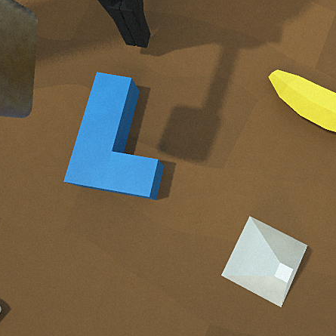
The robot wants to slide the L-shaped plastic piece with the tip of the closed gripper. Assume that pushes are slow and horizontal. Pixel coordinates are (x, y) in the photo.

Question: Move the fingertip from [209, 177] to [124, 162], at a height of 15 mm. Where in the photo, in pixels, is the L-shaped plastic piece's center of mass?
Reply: [113, 144]

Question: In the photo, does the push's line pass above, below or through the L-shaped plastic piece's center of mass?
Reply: Below it

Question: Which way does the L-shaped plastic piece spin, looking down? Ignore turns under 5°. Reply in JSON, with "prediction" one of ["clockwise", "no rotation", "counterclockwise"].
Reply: {"prediction": "clockwise"}
